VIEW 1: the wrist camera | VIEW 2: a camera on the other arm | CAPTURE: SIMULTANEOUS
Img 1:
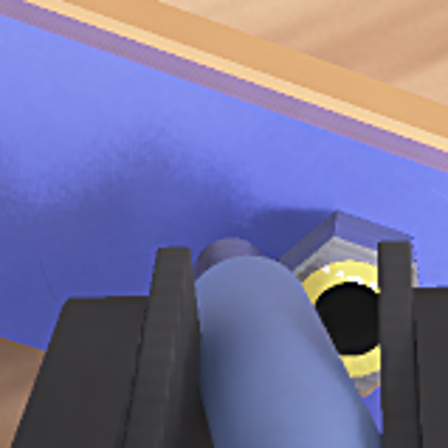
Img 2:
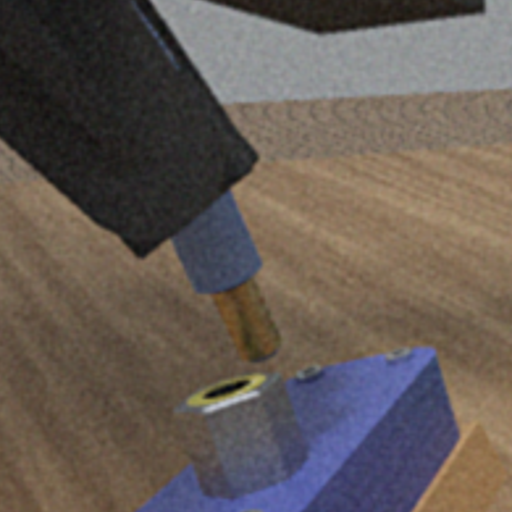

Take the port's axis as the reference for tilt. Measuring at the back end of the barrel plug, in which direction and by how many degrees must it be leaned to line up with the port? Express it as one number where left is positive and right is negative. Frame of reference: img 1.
+11°
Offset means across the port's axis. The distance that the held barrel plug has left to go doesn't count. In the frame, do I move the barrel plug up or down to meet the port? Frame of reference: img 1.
down
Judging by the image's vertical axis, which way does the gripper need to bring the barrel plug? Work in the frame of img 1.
Down
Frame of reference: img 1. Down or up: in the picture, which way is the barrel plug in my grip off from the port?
up
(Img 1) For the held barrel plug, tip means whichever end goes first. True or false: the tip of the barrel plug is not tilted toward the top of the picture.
False
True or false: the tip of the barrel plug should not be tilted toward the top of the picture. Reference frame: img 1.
True
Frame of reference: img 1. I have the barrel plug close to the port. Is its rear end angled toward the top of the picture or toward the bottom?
Bottom
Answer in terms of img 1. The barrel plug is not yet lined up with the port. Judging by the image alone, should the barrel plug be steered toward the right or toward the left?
Toward the right
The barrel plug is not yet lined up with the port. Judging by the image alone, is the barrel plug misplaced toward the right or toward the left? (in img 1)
Toward the left
